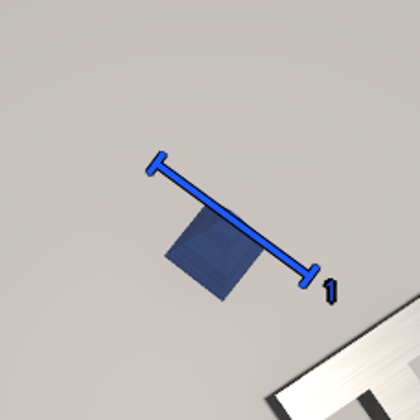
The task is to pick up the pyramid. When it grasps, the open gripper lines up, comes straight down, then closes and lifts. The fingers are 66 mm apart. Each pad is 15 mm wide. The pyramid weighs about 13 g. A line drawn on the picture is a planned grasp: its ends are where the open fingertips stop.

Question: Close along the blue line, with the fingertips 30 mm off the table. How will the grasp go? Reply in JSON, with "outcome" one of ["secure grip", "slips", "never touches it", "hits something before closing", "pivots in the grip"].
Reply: {"outcome": "secure grip"}
